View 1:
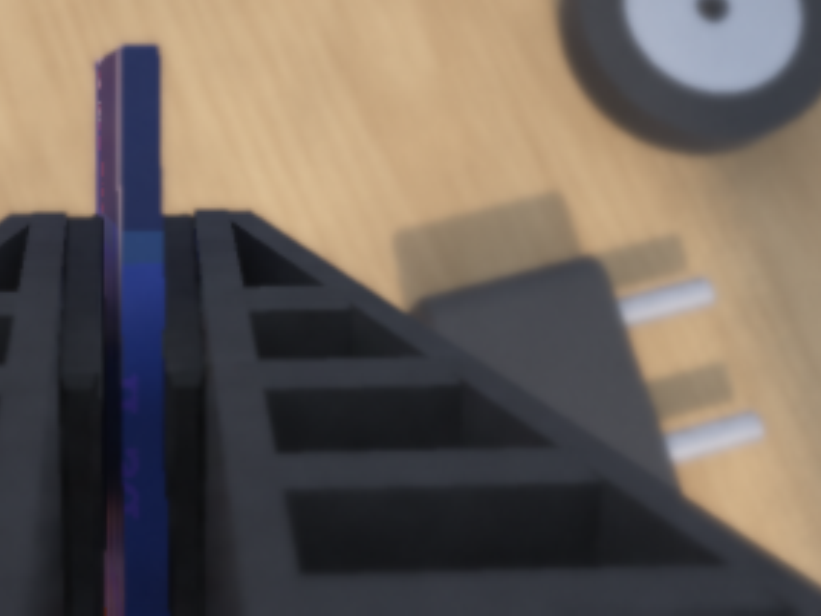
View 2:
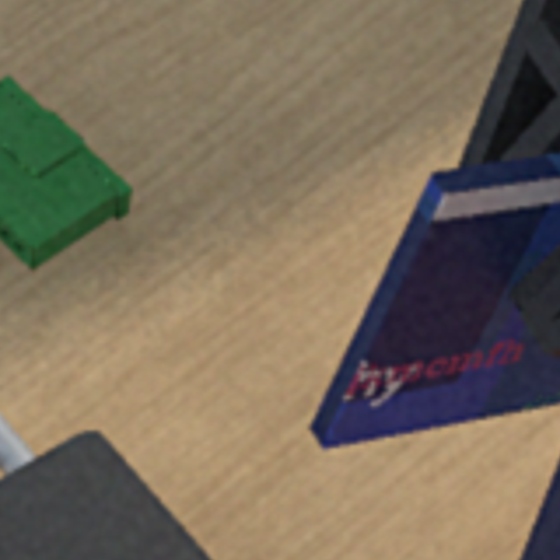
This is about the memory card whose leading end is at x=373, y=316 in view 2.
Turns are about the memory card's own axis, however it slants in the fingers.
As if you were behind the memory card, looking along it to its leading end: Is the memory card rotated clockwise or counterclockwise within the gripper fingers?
clockwise
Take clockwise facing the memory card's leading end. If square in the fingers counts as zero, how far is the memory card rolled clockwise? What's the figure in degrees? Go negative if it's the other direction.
-4
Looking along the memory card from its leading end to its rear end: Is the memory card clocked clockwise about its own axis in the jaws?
no
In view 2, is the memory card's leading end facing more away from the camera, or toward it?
toward
